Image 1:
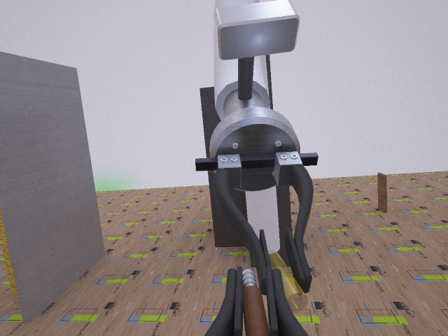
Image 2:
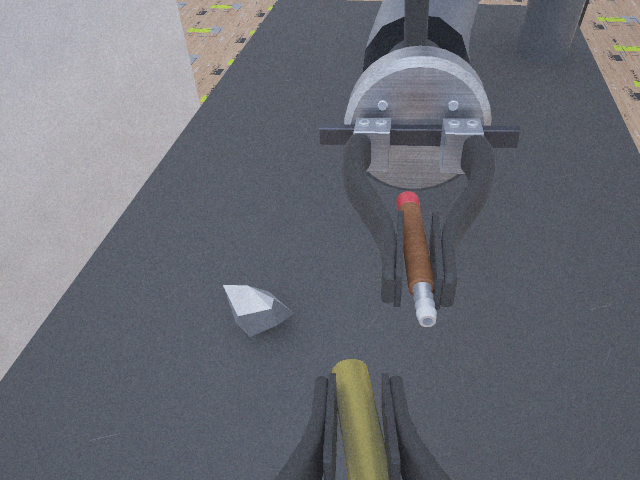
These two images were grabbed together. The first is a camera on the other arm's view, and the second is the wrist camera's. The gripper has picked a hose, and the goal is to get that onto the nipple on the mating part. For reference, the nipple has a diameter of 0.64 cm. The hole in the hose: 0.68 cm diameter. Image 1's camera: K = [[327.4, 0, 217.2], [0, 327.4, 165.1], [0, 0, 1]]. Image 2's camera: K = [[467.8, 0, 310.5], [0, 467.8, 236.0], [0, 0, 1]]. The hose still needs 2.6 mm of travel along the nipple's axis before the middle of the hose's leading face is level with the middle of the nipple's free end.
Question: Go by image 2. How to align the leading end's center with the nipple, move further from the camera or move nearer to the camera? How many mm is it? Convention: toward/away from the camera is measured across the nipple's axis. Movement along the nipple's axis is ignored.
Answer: nearer, 18.8 mm
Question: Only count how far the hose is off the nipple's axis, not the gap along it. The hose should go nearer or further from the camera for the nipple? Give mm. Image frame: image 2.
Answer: Nearer, 18.8 mm.
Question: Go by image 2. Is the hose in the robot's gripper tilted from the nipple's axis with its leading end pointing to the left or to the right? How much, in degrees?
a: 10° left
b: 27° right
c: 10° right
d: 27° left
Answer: a
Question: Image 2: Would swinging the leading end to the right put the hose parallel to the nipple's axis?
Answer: yes
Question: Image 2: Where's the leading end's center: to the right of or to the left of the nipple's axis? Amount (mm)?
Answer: left, 25.6 mm
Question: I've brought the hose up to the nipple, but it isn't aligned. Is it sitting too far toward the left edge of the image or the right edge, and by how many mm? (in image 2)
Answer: The left edge, 25.6 mm
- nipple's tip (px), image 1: (247, 273)
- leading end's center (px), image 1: (296, 303)
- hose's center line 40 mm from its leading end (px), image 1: (270, 259)
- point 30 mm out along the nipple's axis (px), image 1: (242, 241)
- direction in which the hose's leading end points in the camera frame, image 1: [0.17, 0.27, -0.95]
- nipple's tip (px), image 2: (427, 321)
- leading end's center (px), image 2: (349, 369)
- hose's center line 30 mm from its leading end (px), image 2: (366, 457)
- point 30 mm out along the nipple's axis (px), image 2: (442, 410)
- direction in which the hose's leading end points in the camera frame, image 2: [-0.09, -0.59, 0.80]
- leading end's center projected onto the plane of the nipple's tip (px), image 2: (349, 363)
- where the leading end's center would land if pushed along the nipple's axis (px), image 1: (298, 306)
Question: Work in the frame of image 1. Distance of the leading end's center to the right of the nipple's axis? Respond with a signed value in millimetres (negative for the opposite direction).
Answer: 19.3
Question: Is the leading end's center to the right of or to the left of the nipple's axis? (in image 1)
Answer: right
